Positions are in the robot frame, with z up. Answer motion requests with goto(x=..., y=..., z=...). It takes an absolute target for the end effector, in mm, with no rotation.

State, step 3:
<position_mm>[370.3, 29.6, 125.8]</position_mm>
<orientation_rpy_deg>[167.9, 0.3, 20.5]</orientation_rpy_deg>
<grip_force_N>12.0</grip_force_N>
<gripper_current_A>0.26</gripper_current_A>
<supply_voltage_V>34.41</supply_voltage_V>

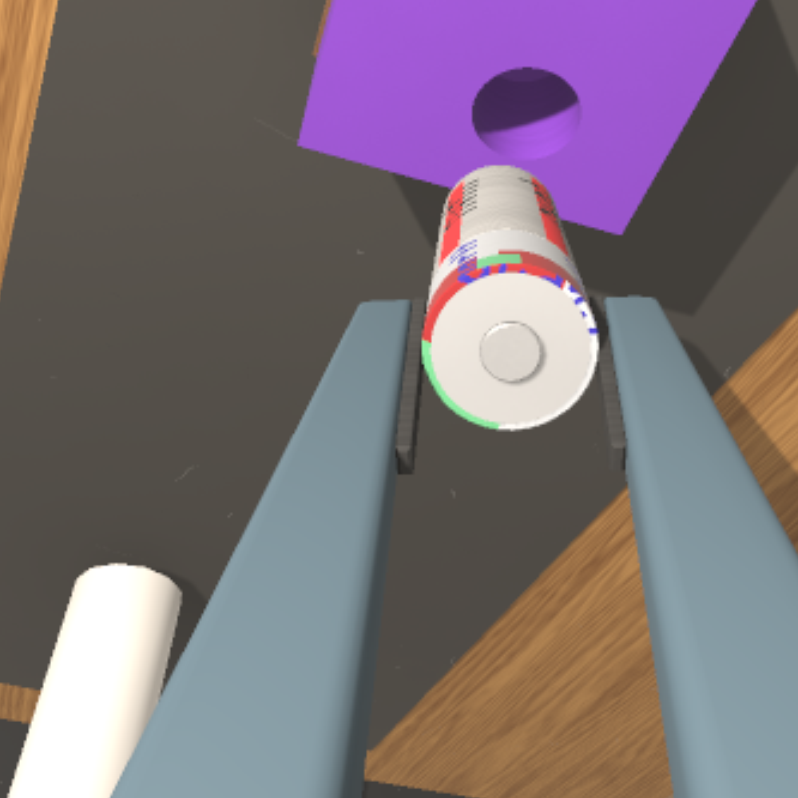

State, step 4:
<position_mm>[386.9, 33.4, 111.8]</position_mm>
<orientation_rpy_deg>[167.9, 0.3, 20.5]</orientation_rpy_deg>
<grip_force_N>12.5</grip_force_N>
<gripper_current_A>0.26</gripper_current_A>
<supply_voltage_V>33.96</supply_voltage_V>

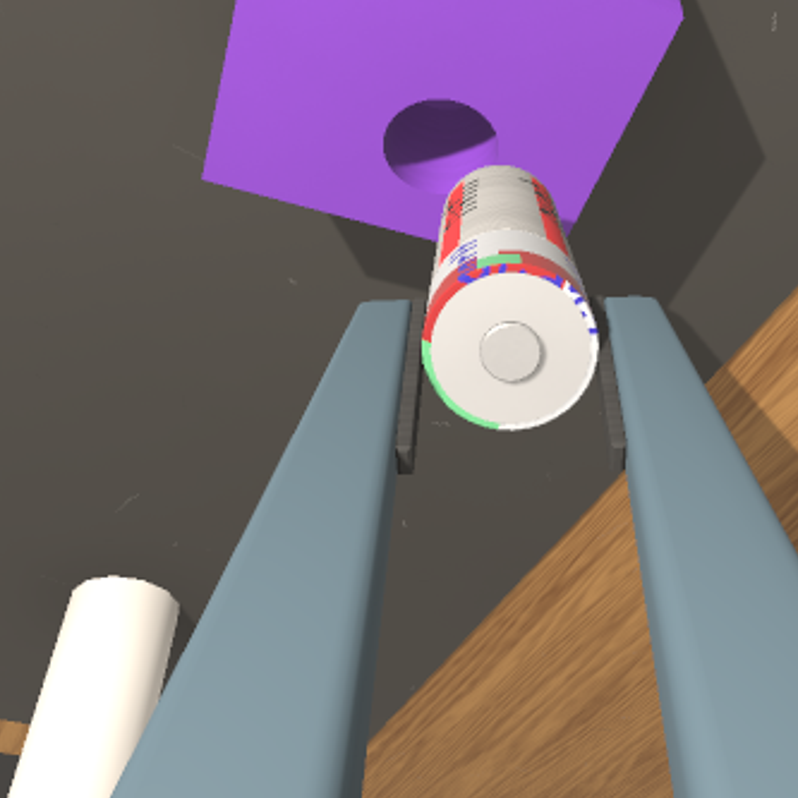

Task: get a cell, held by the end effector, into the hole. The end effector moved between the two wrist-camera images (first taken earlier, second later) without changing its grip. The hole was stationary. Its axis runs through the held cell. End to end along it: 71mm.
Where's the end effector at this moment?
[386.9, 33.4, 111.8]
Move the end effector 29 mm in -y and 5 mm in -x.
goto(x=381.9, y=4.4, z=111.8)
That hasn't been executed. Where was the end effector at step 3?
[370.3, 29.6, 125.8]
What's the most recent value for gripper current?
0.26 A
